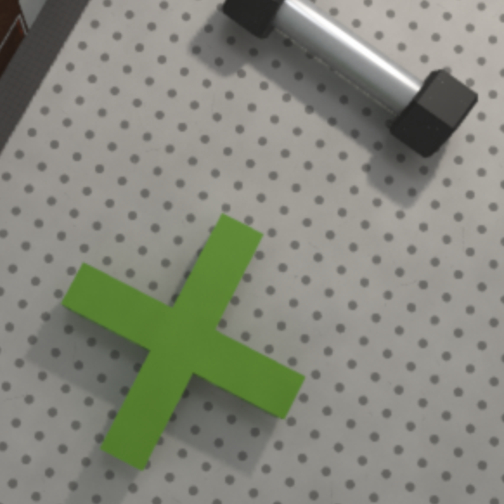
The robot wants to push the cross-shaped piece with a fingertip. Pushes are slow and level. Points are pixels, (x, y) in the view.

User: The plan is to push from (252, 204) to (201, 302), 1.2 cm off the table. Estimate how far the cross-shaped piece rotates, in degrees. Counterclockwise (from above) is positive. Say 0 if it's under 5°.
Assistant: 0

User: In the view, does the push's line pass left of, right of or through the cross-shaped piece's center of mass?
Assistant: Through it

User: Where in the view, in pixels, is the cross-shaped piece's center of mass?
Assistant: (181, 341)

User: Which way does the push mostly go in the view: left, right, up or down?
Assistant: down
